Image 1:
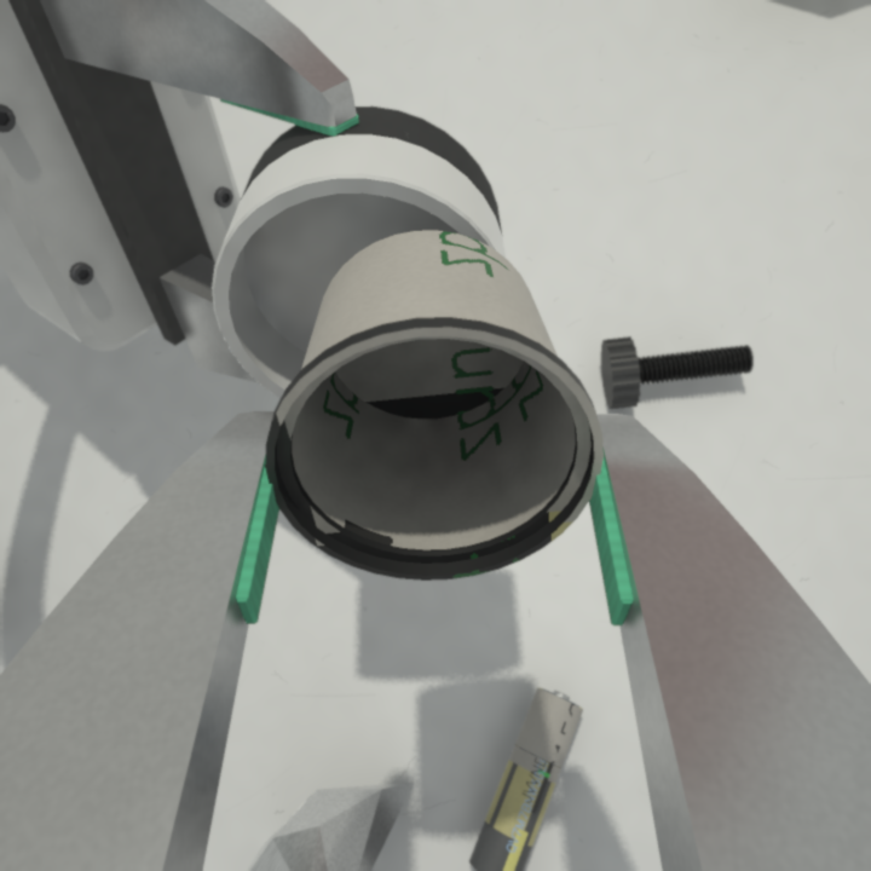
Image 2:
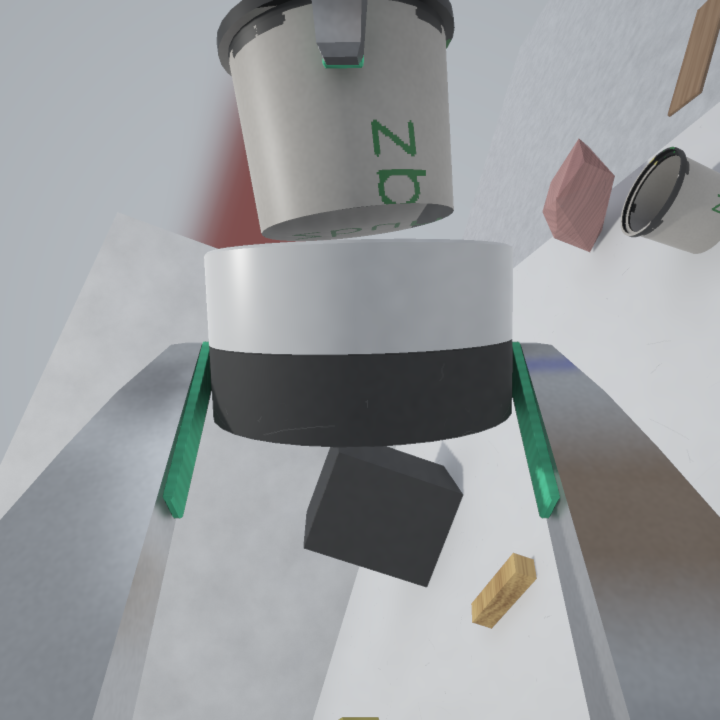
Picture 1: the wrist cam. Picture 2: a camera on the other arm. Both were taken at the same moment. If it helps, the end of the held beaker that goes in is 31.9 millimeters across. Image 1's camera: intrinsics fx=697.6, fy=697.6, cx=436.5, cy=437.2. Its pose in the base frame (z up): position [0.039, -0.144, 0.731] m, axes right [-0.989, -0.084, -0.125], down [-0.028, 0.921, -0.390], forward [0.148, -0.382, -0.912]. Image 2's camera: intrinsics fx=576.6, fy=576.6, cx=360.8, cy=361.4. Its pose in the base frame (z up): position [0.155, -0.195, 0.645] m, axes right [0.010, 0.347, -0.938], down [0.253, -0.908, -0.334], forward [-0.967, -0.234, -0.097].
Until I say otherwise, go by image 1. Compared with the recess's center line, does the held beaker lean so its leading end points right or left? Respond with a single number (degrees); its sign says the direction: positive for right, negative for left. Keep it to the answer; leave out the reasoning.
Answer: -1
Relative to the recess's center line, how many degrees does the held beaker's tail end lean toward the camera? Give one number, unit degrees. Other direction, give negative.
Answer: 6
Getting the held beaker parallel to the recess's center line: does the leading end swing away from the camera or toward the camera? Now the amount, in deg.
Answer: toward, 6°
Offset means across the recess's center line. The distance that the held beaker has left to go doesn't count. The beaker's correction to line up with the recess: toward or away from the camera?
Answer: Away
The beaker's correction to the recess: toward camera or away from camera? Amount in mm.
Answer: Away from camera, 1.7 mm.
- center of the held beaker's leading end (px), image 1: (427, 334)
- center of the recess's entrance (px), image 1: (363, 319)
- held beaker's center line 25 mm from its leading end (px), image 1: (433, 445)
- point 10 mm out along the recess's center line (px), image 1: (359, 360)
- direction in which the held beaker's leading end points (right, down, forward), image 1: [-0.04, -0.64, 0.77]
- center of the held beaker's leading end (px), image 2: (357, 224)
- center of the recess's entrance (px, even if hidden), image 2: (358, 252)
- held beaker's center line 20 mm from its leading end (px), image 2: (343, 101)
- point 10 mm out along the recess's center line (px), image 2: (357, 184)
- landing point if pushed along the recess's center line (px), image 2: (358, 256)
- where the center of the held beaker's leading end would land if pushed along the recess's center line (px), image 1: (427, 314)
